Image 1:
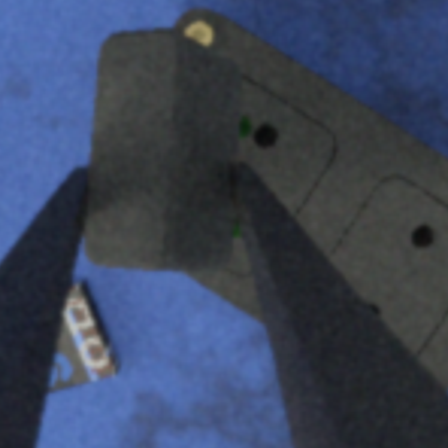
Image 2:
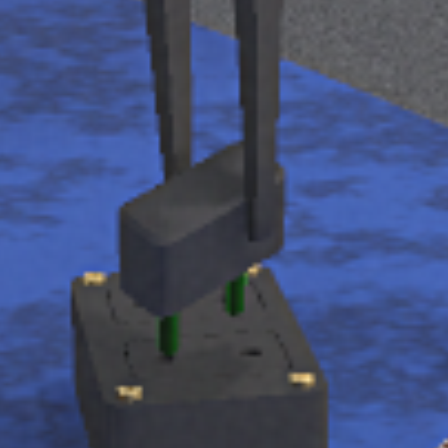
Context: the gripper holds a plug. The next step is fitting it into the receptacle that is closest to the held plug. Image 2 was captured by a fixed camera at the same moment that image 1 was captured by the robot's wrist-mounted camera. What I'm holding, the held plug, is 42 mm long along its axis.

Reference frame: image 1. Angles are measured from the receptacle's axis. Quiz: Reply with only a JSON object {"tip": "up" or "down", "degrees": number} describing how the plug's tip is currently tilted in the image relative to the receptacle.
{"tip": "down", "degrees": 14}

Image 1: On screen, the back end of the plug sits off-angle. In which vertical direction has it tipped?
Up

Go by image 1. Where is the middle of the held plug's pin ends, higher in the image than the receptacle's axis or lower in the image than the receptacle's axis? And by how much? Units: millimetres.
higher, 0.9 mm

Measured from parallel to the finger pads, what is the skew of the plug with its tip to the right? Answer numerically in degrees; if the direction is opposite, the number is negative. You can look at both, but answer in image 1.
28

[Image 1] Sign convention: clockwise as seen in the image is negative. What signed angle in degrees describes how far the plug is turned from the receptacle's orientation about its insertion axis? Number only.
33

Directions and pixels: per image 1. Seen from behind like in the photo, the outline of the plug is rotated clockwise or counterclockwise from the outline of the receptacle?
counterclockwise

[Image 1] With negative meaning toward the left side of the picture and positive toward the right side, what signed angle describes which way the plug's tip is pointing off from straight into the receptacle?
+20°

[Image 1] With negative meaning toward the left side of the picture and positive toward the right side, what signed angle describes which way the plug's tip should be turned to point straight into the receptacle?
-20°
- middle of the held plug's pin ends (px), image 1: [240, 176]
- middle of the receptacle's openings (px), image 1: [239, 176]
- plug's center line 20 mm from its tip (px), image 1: [194, 164]
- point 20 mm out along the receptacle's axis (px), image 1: [232, 193]
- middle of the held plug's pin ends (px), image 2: [201, 329]
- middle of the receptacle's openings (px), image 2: [207, 356]
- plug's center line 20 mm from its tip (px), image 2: [202, 263]
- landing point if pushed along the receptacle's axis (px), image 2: [202, 356]
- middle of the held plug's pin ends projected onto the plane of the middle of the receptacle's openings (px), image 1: [242, 172]
